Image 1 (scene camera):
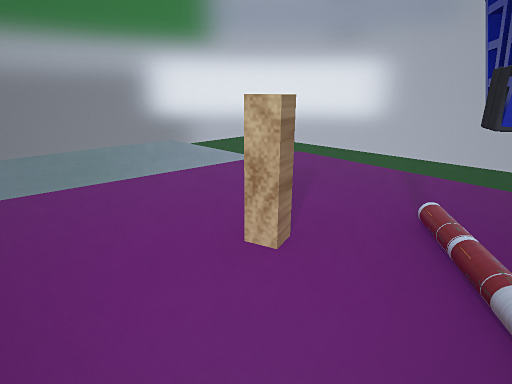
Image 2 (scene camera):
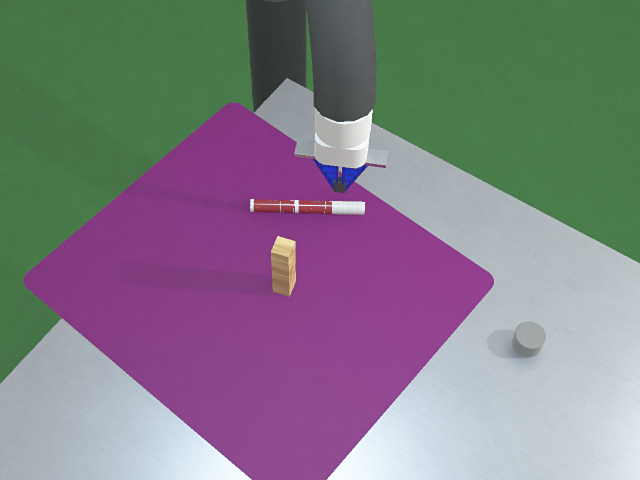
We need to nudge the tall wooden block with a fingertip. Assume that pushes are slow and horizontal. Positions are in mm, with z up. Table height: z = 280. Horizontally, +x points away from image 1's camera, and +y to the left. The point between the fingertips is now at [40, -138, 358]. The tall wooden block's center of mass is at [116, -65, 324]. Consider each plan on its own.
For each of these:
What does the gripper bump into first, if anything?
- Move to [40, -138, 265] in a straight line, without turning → The table
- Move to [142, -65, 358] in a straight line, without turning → The tall wooden block
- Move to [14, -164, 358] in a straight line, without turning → Nothing
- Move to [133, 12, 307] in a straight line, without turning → The tall wooden block
